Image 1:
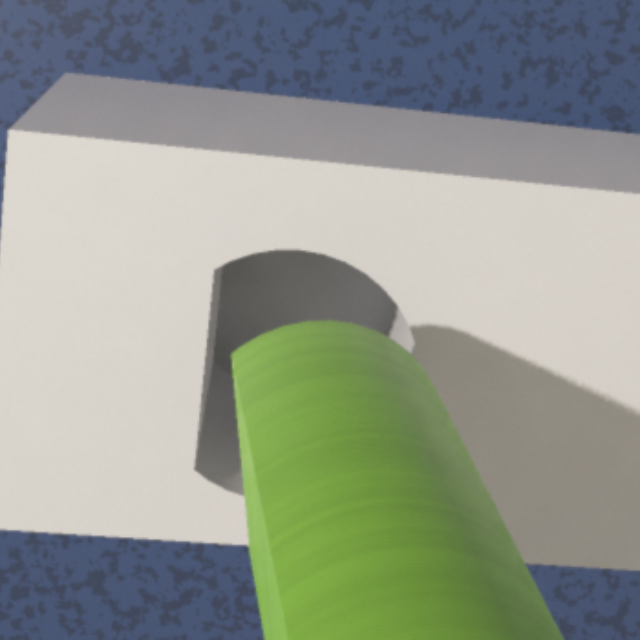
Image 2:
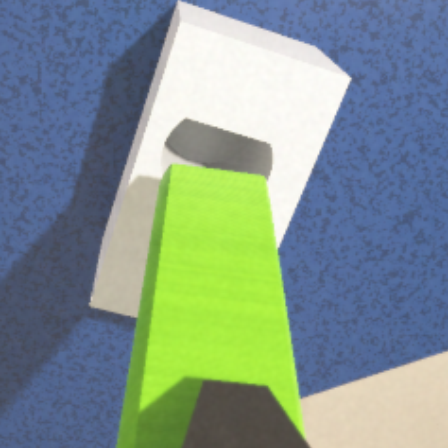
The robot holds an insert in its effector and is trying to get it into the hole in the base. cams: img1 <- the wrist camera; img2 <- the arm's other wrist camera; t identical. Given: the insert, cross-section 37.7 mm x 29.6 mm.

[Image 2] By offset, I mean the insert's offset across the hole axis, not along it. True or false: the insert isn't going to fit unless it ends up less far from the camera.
True
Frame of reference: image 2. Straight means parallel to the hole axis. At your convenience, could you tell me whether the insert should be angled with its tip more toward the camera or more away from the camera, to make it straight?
Away
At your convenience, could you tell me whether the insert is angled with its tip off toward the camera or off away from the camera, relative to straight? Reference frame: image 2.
Toward
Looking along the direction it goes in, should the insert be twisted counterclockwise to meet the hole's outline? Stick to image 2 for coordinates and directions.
No.
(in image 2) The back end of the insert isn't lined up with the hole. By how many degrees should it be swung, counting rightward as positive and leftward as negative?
+5°
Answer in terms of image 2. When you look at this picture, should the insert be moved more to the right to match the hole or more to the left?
right
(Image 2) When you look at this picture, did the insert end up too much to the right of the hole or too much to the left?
left
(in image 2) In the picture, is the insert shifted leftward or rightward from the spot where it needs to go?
It's shifted leftward.
